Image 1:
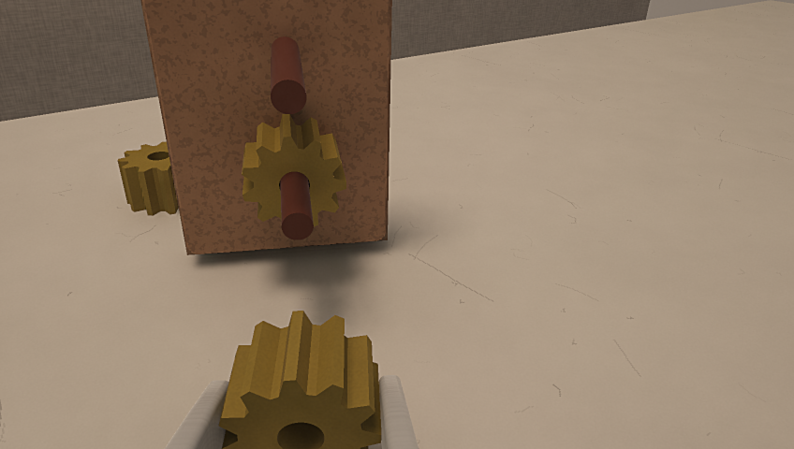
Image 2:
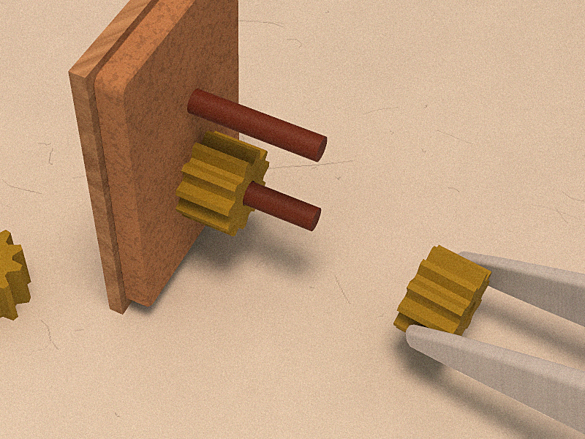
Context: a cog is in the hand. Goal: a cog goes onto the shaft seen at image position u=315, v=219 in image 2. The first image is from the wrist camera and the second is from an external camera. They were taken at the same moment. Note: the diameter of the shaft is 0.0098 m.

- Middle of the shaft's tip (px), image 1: x=297, y=226
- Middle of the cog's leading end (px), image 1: x=307, y=365
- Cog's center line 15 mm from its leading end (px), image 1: x=303, y=411
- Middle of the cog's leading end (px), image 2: x=416, y=286
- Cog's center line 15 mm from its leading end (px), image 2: x=450, y=304
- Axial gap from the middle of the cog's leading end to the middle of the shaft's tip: 44.1 mm
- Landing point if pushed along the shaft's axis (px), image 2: x=313, y=244
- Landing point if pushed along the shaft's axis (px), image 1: x=300, y=270
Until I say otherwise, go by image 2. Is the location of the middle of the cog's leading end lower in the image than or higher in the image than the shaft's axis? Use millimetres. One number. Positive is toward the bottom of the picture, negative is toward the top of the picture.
9.4
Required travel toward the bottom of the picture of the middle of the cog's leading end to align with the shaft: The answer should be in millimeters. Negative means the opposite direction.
-9.4
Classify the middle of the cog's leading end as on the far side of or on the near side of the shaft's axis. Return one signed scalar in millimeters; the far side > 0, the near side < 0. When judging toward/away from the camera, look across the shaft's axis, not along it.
13.1
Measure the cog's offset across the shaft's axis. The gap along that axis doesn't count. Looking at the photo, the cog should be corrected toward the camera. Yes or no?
Yes
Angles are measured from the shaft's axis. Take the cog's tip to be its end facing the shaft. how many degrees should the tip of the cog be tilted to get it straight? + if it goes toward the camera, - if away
+3°
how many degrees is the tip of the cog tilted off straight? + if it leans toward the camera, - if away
-3°
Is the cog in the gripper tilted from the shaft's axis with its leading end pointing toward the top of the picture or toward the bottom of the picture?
Up
